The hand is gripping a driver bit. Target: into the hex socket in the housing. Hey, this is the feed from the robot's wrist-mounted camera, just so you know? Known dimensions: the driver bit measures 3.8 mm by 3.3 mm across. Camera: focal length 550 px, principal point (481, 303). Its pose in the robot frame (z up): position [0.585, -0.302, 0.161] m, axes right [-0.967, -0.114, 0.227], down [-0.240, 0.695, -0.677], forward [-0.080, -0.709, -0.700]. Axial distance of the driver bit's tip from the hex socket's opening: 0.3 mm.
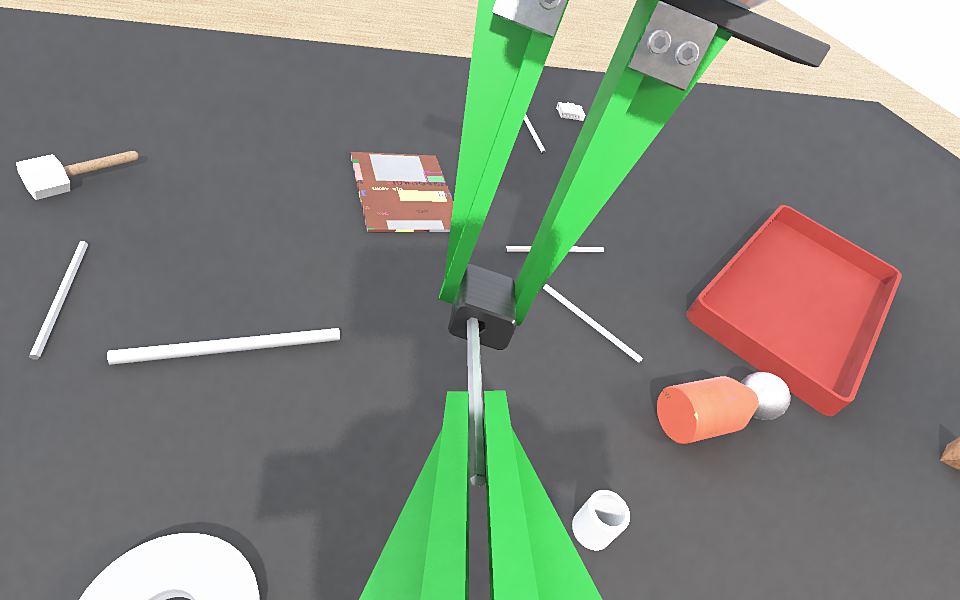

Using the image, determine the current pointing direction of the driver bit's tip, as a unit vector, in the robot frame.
[0.07, -0.95, -0.32]

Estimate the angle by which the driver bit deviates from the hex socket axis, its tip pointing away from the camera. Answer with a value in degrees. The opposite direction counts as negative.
-0.3

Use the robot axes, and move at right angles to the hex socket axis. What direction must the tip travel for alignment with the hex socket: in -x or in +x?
-x

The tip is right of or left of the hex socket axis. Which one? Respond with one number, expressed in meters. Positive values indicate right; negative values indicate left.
-0.0021

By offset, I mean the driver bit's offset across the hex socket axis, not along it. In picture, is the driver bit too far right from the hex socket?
No

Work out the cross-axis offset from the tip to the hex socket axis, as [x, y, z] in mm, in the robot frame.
[-2.3, 0.4, -1.3]

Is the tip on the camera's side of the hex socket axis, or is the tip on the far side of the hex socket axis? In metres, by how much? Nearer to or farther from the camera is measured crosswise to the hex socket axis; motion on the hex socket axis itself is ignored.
Camera's side, 0.0017 m

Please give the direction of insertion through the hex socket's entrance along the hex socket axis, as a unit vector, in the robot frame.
[0.00, -0.95, -0.31]

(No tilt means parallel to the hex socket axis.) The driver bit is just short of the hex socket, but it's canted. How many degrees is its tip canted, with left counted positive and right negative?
+4.0°

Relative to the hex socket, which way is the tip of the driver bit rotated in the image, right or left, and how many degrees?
Left, 4.0 degrees

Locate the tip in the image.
(472, 321)

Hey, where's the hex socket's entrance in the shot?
(478, 326)

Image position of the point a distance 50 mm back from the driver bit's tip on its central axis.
(476, 425)

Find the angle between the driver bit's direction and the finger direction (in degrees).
9.4°

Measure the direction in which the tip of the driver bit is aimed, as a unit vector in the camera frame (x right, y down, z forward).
[-0.03, -0.46, 0.89]

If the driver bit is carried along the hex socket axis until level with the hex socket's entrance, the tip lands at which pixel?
(472, 321)
